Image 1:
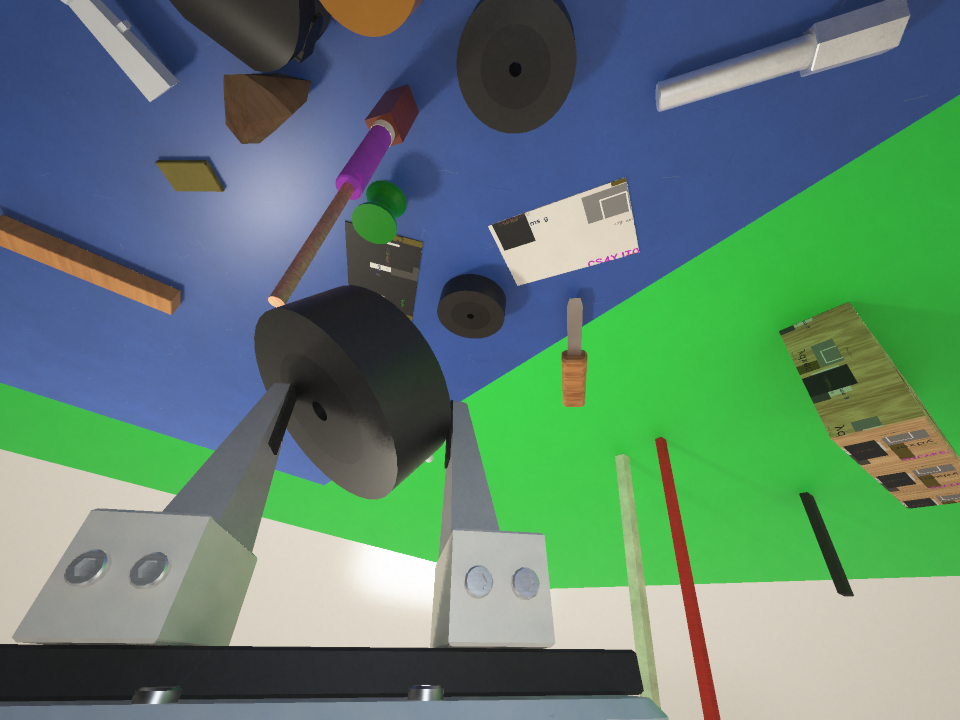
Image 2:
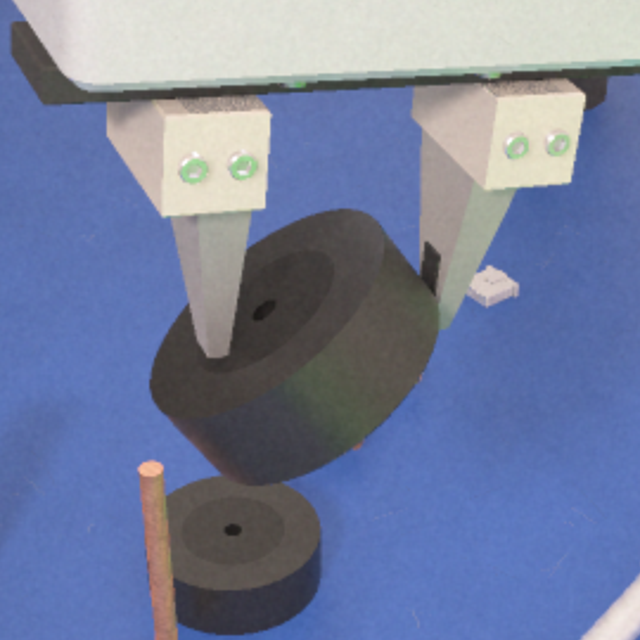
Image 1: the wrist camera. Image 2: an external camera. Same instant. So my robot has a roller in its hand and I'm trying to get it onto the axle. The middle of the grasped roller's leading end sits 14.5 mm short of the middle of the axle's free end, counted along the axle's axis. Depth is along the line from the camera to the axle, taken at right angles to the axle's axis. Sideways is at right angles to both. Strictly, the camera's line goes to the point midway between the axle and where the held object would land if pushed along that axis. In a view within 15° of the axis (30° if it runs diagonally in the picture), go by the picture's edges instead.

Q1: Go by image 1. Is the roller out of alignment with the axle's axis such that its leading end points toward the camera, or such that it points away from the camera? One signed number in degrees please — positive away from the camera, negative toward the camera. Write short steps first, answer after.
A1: If it were straight, the roller would be seen about 59° from end-on
It's seen about 58° from end-on
Its tail end leans 59 - 58 = 1° toward the camera, so its leading end points away from the camera
Answer: 1
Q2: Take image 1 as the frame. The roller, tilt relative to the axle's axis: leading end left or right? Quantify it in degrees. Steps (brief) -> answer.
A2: Leading end at [379, 376]
10 mm back along its center line: [350, 393]
If it were straight, that would be at [368, 407]
The difference has a component of 22.4 px left
At about 3.94 px/mm, that's 22.4 / 3.94 = 5.7 mm
Its tail end leans asin(5.7 / 10) = 35° that way, so its leading end points right
Answer: Right, 35°
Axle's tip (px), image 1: [276, 302]
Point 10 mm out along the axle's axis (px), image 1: [259, 328]
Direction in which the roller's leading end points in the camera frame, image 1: [0.57, -0.41, 0.71]
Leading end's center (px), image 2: [325, 381]
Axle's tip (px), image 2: [150, 468]
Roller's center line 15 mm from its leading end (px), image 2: [277, 325]
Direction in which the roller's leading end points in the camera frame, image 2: [0.51, 0.62, 0.59]
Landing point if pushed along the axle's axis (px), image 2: [325, 441]
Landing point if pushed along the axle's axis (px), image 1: [392, 336]
